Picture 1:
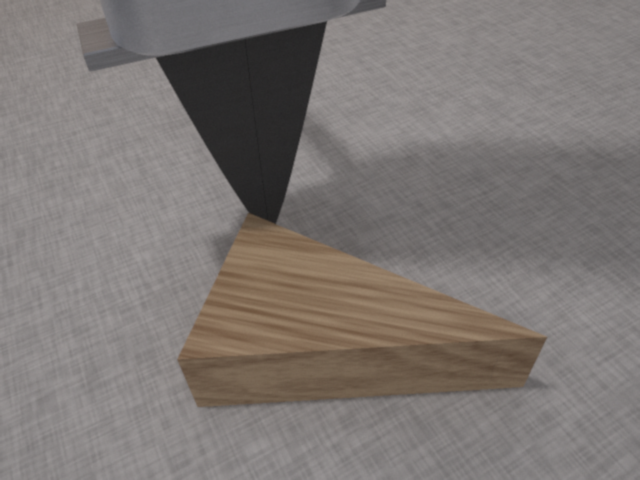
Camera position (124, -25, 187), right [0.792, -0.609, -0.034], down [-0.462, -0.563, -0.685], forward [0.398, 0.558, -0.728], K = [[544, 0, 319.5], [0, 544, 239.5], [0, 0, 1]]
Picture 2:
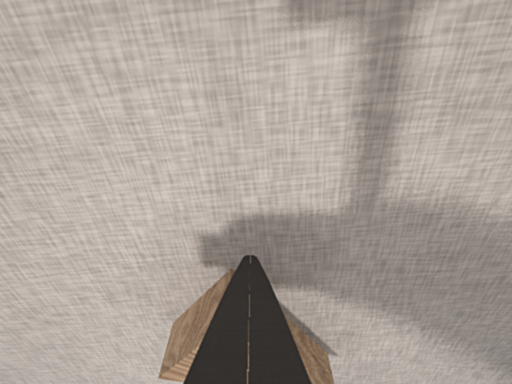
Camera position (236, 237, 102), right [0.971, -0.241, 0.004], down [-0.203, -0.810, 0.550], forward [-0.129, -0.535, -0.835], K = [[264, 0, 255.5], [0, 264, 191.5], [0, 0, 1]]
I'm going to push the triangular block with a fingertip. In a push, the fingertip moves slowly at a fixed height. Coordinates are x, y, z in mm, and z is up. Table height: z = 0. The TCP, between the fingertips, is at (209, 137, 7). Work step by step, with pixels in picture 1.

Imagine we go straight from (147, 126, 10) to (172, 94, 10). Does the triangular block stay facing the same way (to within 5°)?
Center of mass: (320, 323)
Path: (156, 303) to (249, 321)
Looking along the push, its line passes 1 mm right of the center of mass.
That leaves almost no lever to turn it.
Answer: Yes
